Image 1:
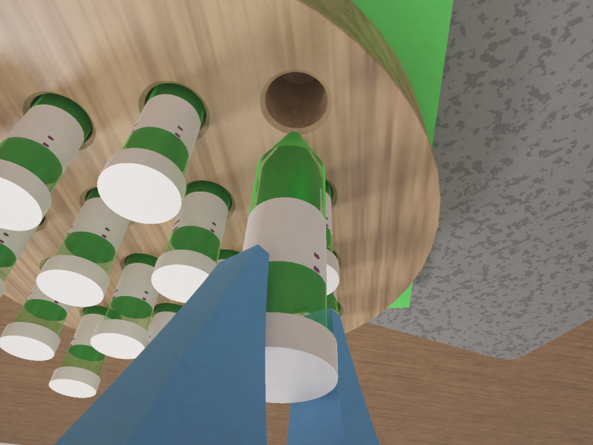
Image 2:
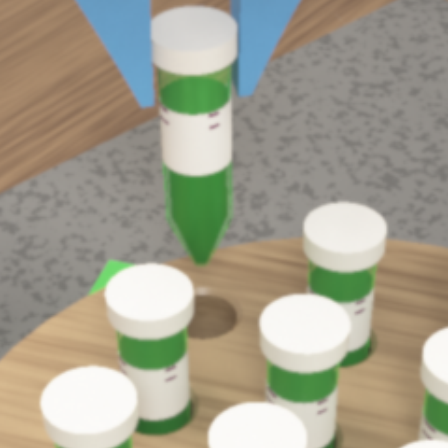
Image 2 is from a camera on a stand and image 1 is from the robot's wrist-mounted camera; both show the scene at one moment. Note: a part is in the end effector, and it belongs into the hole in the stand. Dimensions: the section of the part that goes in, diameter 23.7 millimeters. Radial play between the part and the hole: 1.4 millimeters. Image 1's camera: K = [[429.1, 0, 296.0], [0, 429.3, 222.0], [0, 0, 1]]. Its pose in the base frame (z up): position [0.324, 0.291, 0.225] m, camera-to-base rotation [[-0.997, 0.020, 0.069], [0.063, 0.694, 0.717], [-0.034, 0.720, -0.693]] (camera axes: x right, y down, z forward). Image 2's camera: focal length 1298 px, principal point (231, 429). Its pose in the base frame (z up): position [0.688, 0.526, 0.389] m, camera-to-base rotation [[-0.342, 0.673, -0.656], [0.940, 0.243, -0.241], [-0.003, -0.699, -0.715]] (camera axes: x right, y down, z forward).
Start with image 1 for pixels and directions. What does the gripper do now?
It's lined up and straight, so guide it straight in.
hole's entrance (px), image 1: (296, 104)
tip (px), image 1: (293, 138)
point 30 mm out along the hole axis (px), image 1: (293, 146)
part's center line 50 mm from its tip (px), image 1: (286, 235)
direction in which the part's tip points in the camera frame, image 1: [0.04, -0.71, 0.70]
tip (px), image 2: (201, 261)
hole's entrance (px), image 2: (202, 312)
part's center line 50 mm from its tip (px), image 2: (196, 146)
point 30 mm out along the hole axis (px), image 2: (201, 250)
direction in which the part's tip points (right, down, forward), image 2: [0.01, 0.70, 0.72]
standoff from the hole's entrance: 24.6 mm
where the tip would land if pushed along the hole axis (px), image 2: (202, 312)
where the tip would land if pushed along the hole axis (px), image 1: (296, 103)

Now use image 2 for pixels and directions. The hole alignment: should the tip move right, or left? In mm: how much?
right, 0.1 mm
